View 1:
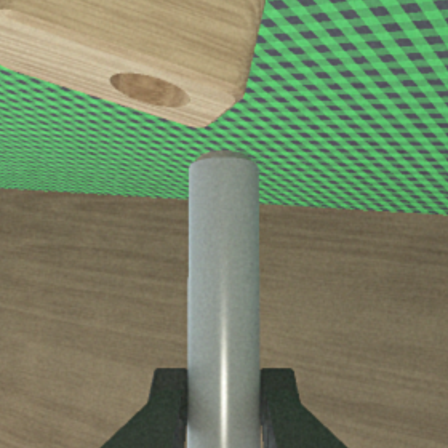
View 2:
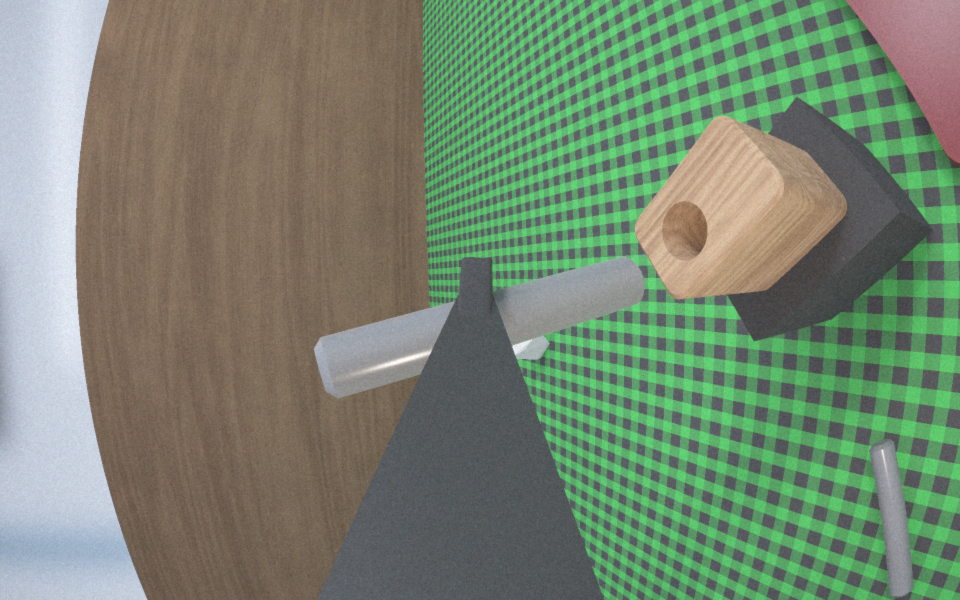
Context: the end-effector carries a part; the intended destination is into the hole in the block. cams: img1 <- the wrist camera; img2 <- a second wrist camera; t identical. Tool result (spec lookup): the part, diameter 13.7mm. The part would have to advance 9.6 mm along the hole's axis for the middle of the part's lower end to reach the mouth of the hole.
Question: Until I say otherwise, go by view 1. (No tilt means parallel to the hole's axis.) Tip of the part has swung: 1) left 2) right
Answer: 1

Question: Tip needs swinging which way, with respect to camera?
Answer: Toward the camera.

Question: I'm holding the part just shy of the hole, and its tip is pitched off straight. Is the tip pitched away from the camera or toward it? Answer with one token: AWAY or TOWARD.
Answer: AWAY
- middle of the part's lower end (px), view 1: [223, 158]
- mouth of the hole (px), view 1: [150, 90]
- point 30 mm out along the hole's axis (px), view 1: [114, 237]
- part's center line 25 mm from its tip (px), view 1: [223, 283]
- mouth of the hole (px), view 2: [684, 230]
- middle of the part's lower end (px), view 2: [632, 279]
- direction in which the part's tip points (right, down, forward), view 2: [0.91, -0.25, 0.33]
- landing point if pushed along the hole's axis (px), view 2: [655, 278]
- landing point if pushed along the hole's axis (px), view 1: [234, 112]

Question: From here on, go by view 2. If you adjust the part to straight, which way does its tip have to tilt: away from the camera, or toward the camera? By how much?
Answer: Away from the camera, 5 degrees

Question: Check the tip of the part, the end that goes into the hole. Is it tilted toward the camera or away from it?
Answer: Toward the camera
